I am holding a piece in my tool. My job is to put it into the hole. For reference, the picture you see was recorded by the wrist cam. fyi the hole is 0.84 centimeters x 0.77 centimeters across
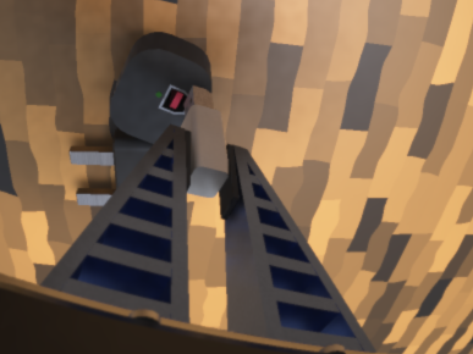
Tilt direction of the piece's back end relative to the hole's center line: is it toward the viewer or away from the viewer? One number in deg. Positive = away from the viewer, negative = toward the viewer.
+9
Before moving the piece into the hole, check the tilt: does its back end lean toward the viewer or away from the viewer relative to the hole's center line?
Away
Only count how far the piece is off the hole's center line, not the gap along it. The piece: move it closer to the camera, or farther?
Farther
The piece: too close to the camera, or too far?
Too close
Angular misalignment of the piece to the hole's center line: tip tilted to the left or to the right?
Left
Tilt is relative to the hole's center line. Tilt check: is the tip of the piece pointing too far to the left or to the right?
left
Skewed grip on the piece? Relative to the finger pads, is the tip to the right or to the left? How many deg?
Left, 6°
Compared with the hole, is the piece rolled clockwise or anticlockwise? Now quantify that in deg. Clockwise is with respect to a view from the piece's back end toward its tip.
Anticlockwise, 5°
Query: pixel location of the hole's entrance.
(176, 101)
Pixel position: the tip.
(198, 97)
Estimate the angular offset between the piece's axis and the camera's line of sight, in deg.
38°
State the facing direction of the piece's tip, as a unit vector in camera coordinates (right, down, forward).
[-0.04, -0.69, 0.73]
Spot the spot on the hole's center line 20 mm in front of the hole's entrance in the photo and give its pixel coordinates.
(174, 133)
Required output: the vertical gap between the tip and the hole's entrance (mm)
3.9 mm
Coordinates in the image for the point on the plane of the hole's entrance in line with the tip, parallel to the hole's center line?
(198, 91)
